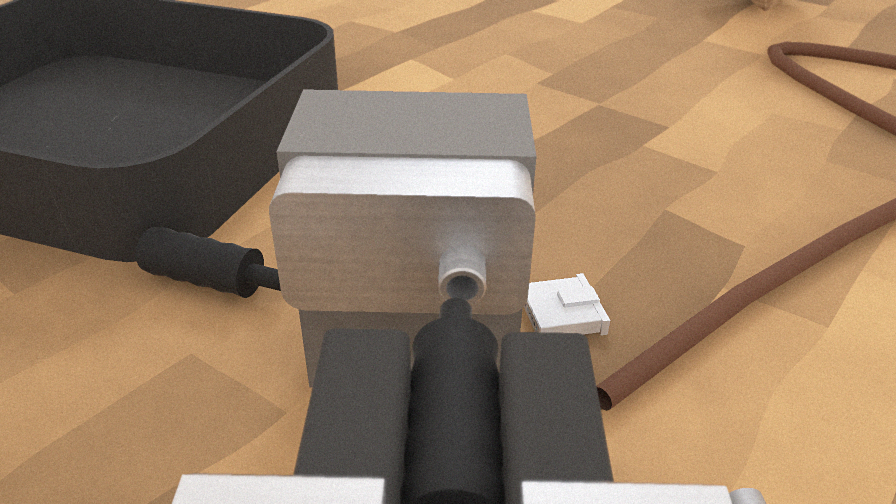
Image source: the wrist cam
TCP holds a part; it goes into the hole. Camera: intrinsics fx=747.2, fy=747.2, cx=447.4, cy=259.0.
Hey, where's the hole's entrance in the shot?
(462, 288)
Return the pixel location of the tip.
(455, 309)
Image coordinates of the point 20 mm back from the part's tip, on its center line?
(454, 392)
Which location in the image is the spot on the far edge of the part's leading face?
(455, 322)
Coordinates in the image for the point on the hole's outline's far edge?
(462, 300)
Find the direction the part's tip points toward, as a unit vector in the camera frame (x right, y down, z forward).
[0.02, -0.57, 0.82]
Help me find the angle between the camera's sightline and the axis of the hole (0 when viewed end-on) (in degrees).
38.4
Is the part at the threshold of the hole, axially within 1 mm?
no
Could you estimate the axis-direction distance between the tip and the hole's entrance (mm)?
6.4
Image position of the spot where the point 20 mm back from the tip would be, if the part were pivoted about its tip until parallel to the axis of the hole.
(454, 394)
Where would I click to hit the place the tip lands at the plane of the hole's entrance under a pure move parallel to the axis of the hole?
(456, 286)
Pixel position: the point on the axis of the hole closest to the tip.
(462, 311)
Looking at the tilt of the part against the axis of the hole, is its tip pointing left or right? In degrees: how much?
0.0 deg
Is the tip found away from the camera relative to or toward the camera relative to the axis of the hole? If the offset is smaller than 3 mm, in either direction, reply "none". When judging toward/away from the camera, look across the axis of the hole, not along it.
none
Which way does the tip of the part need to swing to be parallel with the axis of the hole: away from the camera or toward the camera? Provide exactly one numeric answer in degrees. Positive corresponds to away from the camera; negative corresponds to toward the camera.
-1.5
